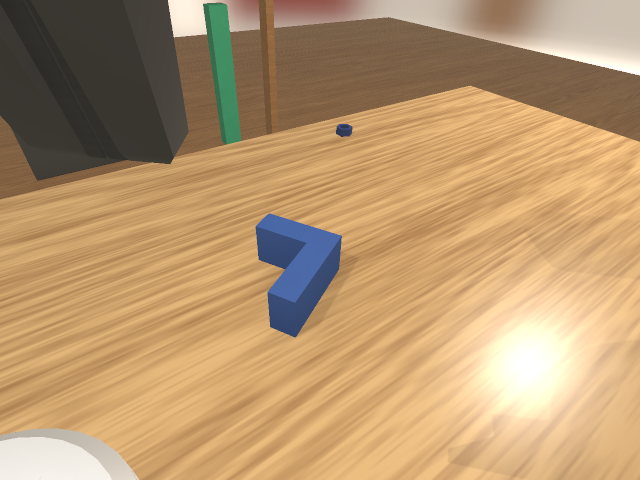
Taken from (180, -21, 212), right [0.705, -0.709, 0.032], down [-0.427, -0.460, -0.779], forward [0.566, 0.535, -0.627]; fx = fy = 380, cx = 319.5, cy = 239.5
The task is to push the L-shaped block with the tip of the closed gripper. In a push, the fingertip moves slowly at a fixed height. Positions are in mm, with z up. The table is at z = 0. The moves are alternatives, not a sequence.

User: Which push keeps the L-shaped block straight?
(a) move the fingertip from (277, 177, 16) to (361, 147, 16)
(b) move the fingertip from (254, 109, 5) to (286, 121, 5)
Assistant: (b)

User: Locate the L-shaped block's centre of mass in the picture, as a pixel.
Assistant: (299, 265)
